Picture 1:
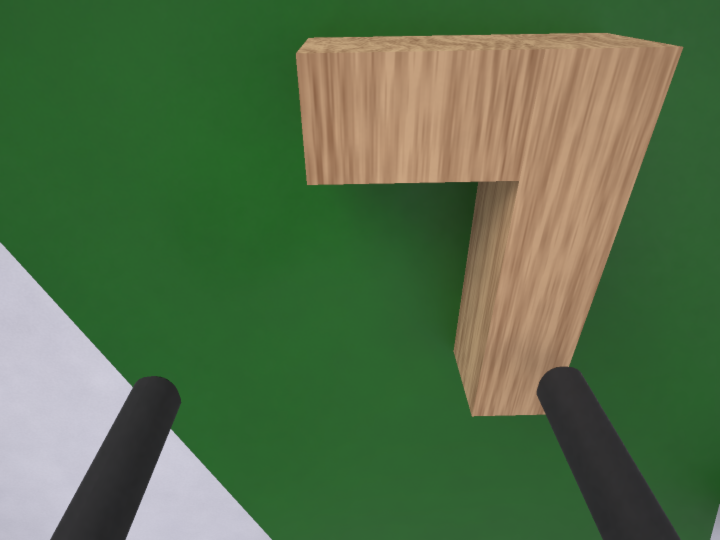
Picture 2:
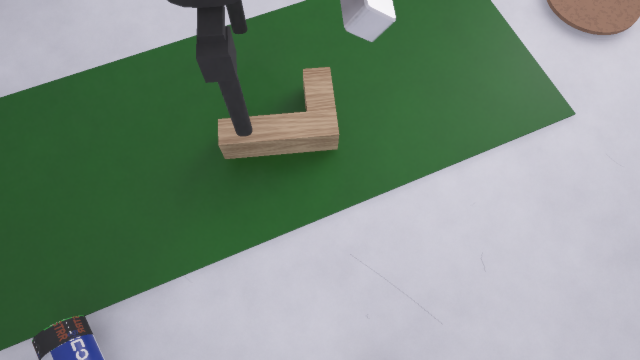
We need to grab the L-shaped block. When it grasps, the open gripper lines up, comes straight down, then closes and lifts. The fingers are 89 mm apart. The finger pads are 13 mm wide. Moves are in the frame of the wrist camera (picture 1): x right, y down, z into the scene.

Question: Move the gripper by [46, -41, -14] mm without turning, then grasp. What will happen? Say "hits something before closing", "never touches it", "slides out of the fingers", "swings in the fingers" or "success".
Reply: success
